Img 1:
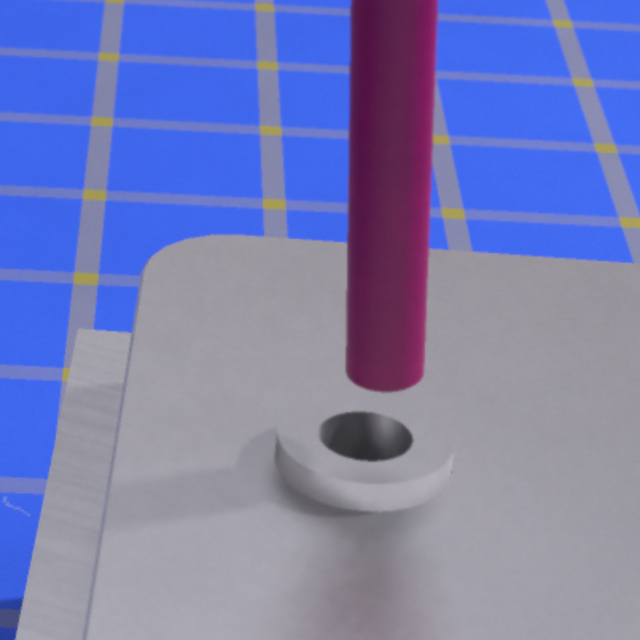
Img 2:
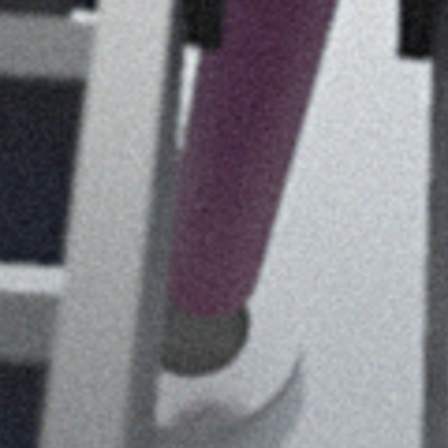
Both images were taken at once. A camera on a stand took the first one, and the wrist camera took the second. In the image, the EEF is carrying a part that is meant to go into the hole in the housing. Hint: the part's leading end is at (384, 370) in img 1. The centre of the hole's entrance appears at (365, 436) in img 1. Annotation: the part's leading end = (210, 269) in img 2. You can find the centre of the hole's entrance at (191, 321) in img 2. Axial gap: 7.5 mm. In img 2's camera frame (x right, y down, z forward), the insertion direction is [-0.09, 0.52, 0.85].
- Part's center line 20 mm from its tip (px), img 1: (389, 173)
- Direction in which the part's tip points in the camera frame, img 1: [0.02, 0.82, 0.57]
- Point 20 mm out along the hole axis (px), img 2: (200, 200)
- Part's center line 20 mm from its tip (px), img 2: (234, 165)
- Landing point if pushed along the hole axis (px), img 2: (206, 312)
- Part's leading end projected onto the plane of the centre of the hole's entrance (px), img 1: (377, 441)

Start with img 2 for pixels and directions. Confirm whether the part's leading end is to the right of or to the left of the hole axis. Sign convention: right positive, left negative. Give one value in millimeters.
1.0

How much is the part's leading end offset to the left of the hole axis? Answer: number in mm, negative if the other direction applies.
-1.0

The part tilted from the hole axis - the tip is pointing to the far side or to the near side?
Far side

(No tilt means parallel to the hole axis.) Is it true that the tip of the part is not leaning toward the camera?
Yes

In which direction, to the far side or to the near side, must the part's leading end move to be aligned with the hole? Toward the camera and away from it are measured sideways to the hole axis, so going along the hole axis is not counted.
Near side

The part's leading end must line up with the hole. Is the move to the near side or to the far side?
Near side

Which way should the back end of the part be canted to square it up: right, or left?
It should be canted left.

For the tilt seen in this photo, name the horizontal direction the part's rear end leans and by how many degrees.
Right, 3°

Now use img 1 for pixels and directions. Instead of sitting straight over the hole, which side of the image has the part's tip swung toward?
Right
